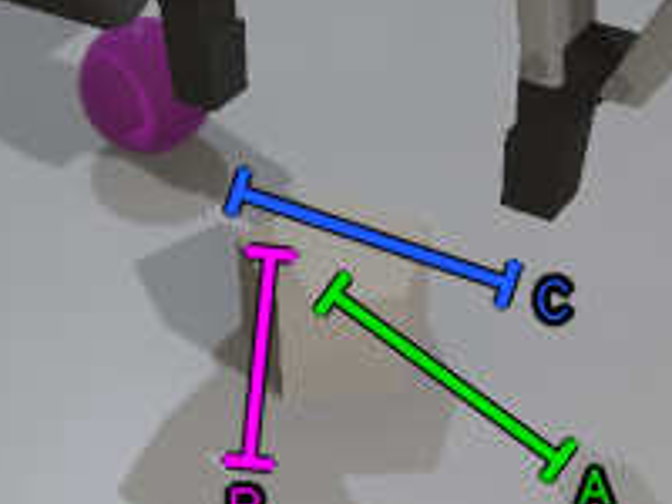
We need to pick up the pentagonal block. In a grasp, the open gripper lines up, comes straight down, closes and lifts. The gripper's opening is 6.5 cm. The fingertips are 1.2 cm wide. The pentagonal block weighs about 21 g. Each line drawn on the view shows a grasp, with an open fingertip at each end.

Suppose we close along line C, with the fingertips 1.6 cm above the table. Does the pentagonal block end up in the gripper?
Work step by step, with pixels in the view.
Open fingertips: [237, 191] and [507, 284]
Way in: clear.
The fingers overlap it by 0.8 cm from their tips.
Width at the pads: 2.7 cm
Once gripped, the pads press on it about 20° from head-on.
Weight: about 21 g
Center of mass: [336, 298], 1.5 cm horizontally from the middle of where it's gripped
The pads can hold that.
Answer: Yes.
